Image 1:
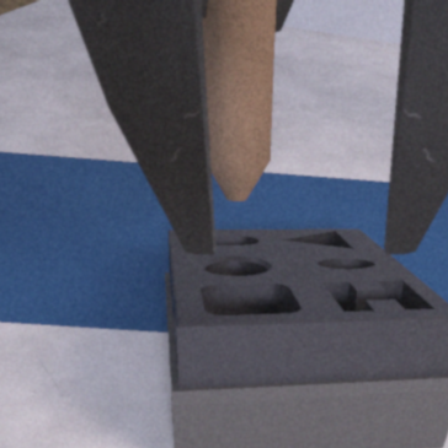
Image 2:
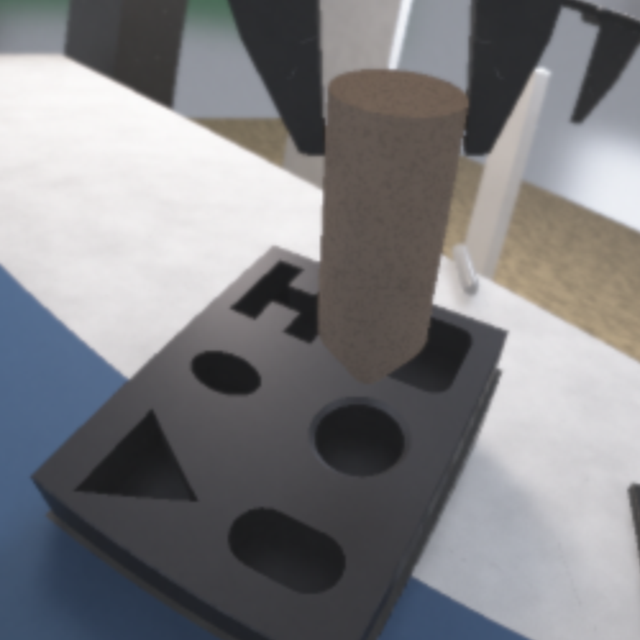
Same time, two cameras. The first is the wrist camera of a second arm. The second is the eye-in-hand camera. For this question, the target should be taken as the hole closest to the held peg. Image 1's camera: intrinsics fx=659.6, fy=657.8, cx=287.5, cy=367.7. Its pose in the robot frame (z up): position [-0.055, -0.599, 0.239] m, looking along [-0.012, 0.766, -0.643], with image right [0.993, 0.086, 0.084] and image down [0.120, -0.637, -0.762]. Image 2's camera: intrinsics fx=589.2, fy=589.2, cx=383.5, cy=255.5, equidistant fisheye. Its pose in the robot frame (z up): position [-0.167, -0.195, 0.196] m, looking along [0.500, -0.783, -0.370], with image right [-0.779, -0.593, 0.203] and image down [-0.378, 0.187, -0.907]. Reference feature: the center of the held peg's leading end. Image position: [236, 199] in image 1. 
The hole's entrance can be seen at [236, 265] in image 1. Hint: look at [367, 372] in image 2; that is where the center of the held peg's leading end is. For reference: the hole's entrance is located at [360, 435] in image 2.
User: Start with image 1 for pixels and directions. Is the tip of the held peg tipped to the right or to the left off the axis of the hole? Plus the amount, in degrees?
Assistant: left, 1 degree
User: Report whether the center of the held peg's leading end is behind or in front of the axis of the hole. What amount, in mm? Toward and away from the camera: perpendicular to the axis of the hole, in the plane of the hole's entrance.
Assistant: in front, 0.1 mm
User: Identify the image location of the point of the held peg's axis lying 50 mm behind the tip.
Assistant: [238, 81]
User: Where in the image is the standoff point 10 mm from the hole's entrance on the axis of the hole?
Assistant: [236, 245]
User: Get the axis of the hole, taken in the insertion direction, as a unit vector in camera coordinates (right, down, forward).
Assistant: [-0.04, 0.91, 0.42]
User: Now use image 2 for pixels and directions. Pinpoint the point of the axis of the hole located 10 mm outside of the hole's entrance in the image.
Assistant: [362, 417]
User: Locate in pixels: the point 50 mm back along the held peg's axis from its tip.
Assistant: [383, 230]
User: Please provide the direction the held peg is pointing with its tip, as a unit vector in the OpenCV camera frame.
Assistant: [-0.09, 0.81, 0.58]
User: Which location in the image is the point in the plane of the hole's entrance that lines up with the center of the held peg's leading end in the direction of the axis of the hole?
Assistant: [360, 435]
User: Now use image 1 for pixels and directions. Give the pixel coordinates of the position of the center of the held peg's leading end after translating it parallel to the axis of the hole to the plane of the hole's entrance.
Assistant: [236, 265]
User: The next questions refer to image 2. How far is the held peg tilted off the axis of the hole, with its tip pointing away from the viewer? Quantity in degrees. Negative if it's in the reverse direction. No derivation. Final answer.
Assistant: -1
